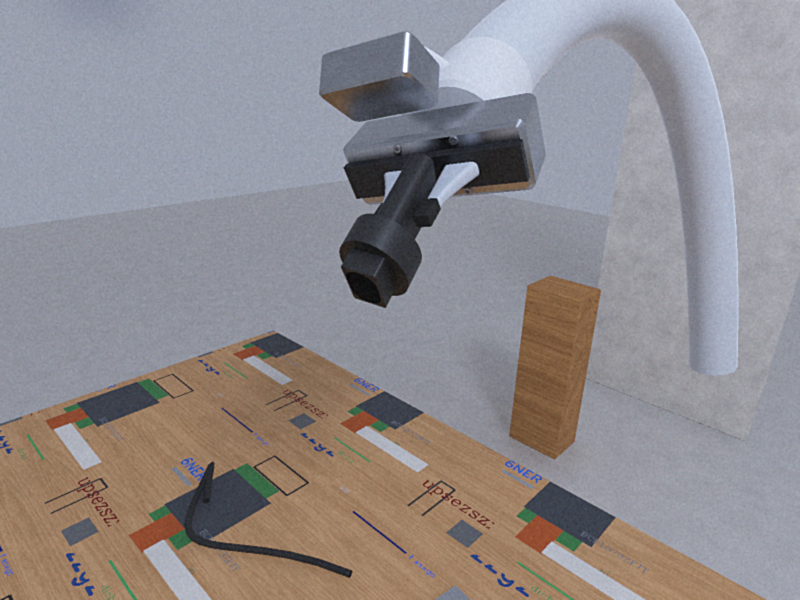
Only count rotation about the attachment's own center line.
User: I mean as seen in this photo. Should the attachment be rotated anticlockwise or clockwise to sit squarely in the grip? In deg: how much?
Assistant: 16 deg anticlockwise

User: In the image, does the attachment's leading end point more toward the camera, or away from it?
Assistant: Toward

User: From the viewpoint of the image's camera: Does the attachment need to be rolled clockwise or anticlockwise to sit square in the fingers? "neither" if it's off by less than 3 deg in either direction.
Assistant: Anticlockwise

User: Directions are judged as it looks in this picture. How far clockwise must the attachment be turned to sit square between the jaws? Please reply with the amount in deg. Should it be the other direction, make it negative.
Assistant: -16

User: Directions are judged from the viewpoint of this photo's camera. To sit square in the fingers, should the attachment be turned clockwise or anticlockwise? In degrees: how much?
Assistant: 16 deg anticlockwise
